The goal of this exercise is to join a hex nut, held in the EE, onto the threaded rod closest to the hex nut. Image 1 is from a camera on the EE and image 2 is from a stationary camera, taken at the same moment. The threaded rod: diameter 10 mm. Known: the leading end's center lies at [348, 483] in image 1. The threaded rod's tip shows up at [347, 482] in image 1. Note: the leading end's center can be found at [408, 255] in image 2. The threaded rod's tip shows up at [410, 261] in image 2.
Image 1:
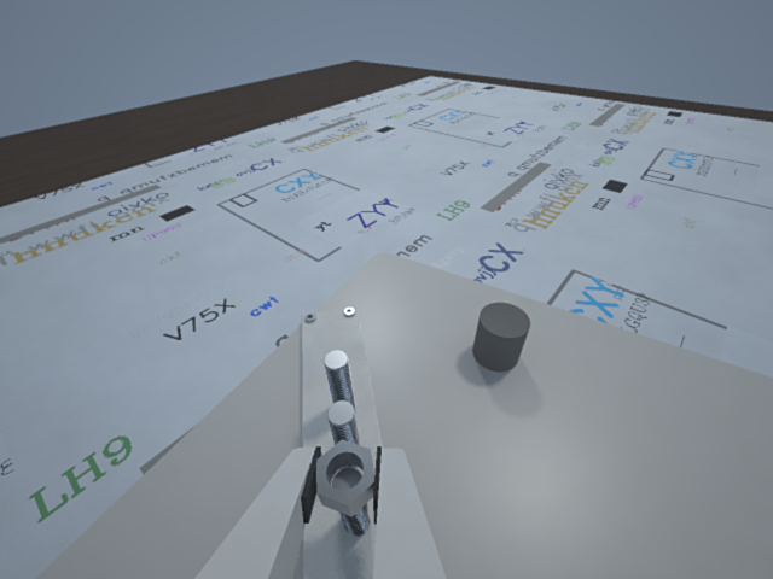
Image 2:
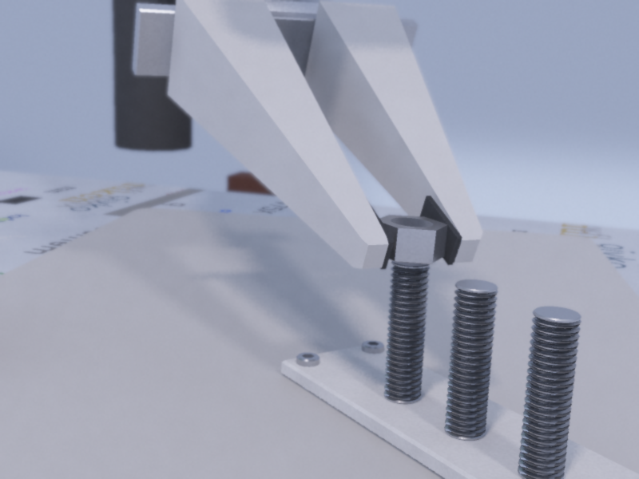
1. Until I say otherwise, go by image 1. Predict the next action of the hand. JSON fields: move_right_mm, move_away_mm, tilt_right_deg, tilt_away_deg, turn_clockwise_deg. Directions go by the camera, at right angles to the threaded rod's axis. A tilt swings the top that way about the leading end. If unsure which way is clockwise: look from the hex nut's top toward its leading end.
{"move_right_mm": -0.2, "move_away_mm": 0.8, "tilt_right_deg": 1, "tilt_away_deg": -2, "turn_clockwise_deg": 0}
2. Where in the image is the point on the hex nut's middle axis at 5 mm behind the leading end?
[346, 475]
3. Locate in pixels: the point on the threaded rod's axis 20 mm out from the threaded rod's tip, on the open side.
[340, 453]
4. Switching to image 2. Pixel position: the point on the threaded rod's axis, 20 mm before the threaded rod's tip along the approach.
[415, 182]
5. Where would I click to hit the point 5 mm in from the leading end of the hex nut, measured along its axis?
[410, 235]
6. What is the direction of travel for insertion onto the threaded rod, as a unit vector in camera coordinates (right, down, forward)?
[-0.04, 0.98, 0.21]
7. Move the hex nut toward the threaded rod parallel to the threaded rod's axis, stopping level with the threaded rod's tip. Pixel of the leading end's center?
[407, 261]
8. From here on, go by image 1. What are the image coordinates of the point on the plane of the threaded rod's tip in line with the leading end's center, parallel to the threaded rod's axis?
[349, 485]
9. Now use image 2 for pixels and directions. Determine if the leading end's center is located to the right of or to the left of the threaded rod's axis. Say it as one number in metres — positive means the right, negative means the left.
-0.0007
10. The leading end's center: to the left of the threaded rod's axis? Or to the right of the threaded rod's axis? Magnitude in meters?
0.0007 m left
